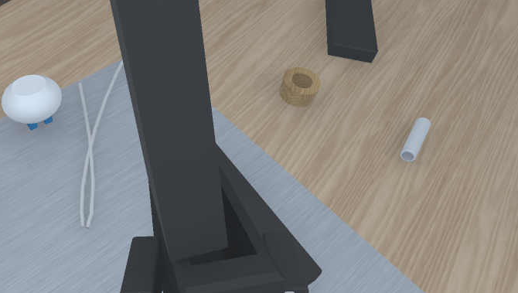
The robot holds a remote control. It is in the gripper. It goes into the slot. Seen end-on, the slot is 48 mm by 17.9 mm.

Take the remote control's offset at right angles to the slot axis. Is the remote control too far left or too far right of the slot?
left
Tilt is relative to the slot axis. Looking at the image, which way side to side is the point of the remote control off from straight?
Right
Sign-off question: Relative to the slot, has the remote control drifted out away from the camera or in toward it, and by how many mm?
In toward the camera, 1.0 mm
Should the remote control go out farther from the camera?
Yes
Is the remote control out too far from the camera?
No
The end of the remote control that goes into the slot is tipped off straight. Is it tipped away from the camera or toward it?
away
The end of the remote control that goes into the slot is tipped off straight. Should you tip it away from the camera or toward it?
toward
